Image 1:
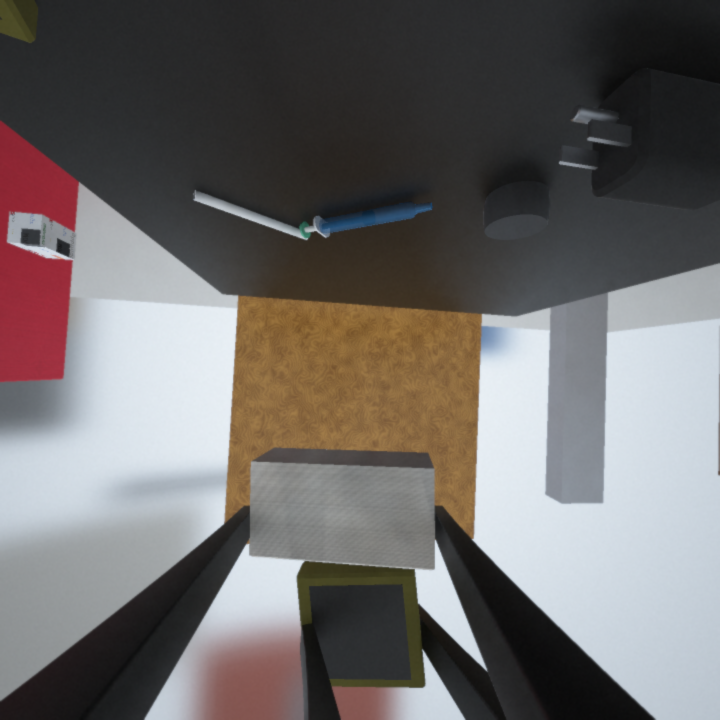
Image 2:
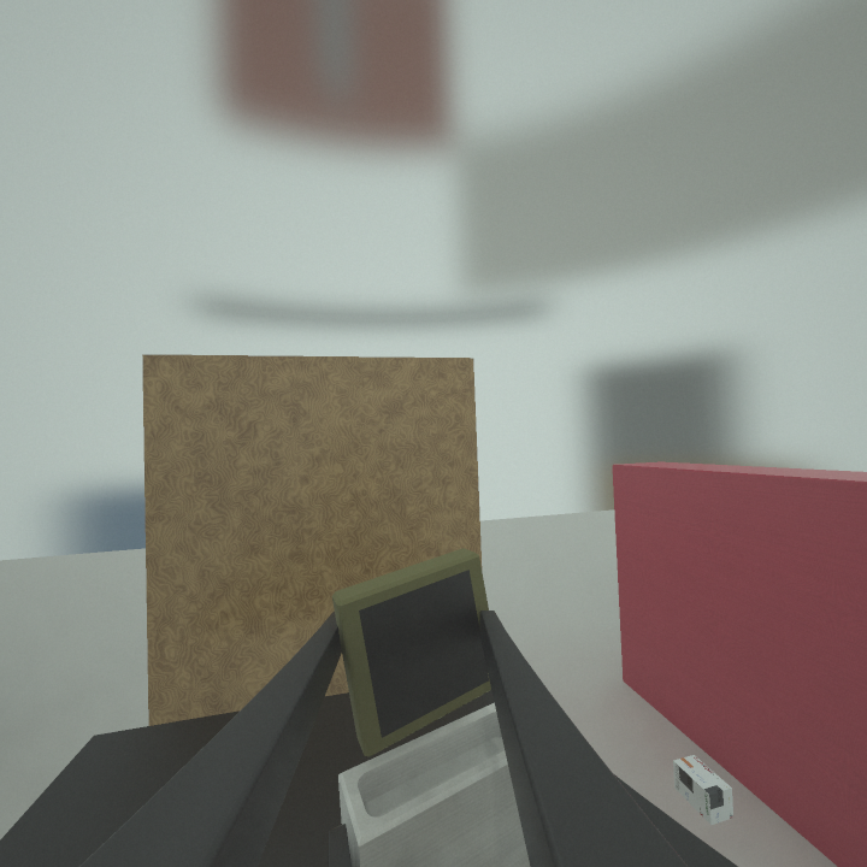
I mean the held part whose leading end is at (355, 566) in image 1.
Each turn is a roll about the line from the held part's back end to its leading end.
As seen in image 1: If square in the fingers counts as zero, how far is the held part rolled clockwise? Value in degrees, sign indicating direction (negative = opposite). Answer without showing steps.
25.9

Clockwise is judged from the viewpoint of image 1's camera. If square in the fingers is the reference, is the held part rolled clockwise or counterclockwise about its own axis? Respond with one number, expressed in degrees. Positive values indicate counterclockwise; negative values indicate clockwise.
-25.9

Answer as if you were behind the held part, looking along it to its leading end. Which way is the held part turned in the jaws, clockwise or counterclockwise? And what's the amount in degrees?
counterclockwise, 25.9°

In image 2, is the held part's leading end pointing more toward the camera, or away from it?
away

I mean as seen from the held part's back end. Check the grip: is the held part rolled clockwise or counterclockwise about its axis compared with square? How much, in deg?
counterclockwise, 25.9°
